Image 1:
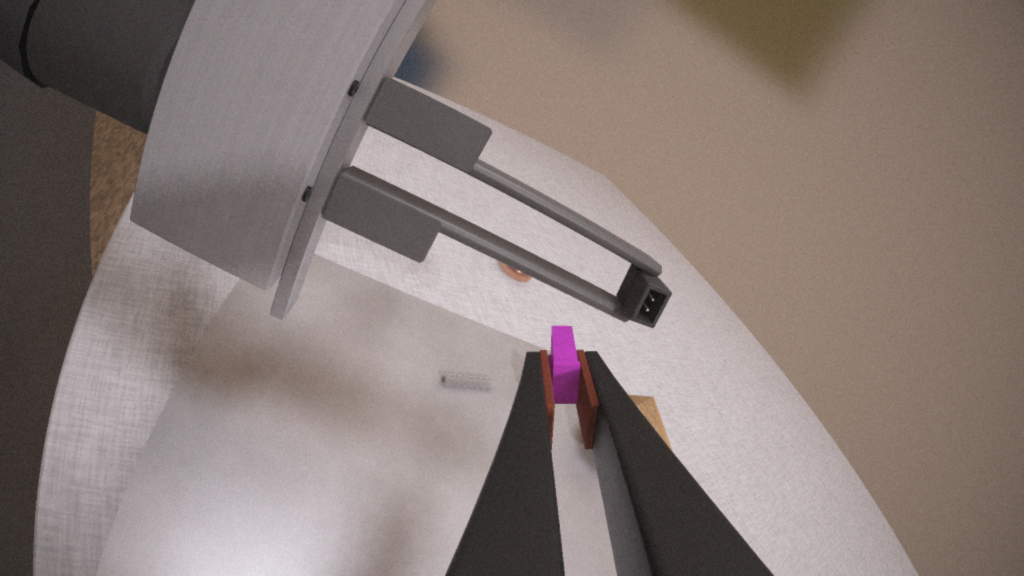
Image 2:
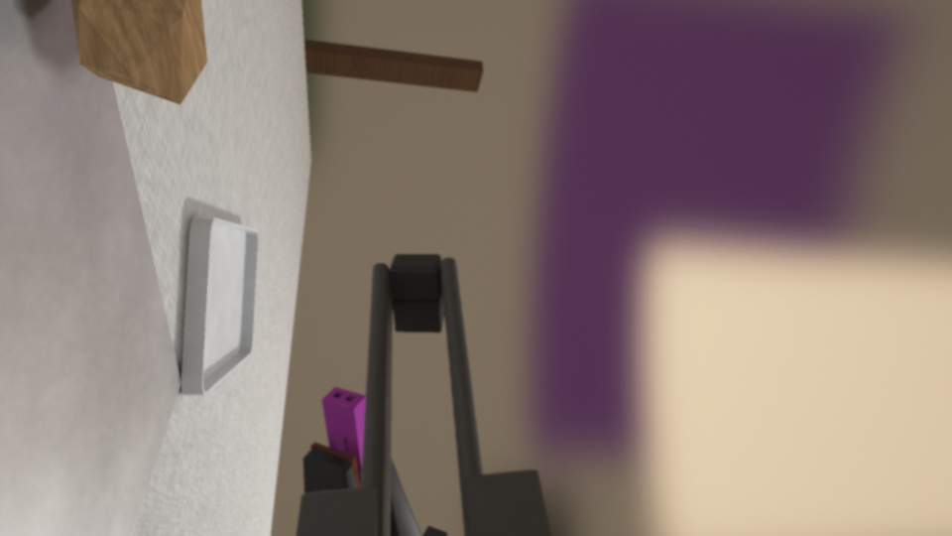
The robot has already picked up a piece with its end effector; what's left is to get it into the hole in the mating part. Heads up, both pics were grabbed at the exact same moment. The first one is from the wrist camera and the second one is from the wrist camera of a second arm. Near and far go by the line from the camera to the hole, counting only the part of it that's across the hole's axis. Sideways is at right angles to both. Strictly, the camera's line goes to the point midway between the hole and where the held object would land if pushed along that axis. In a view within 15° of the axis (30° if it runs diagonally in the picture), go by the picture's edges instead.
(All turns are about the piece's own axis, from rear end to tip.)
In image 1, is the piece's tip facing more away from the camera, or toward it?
Away
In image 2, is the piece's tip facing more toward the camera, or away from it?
Toward
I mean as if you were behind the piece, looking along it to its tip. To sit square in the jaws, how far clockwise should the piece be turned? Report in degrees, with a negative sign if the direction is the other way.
0
